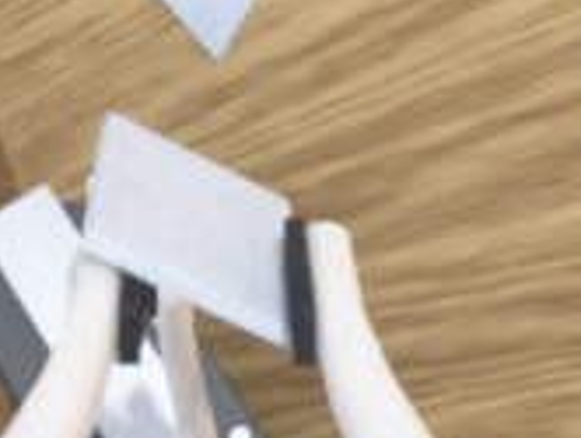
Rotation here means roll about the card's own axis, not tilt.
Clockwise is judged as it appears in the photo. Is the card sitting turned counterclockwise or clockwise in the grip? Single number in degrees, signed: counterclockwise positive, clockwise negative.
-28
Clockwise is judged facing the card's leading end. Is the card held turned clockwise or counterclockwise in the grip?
counterclockwise
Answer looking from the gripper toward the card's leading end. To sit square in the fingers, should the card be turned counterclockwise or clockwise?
counterclockwise
